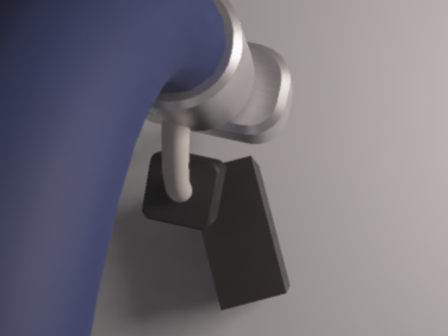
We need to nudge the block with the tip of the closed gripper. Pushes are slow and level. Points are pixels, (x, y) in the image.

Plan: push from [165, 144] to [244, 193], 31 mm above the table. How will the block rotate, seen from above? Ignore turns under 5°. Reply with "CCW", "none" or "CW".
CW
